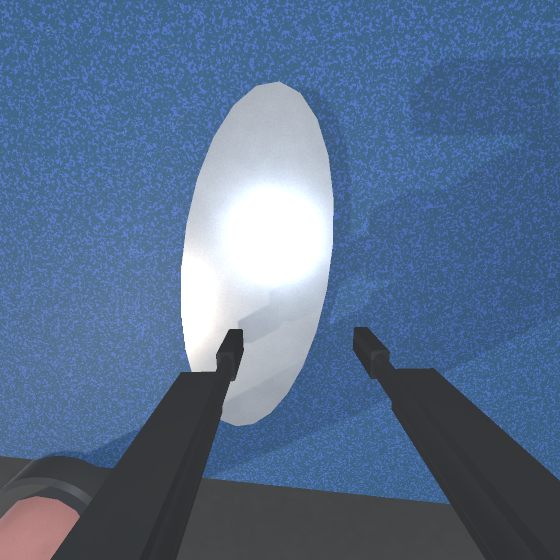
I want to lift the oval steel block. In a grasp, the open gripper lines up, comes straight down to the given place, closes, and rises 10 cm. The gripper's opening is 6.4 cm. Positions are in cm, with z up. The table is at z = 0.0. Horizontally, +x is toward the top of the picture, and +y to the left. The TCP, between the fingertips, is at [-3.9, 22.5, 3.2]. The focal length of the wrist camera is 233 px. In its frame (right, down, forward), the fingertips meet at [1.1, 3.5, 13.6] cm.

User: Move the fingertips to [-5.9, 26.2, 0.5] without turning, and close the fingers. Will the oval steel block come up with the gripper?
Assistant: No
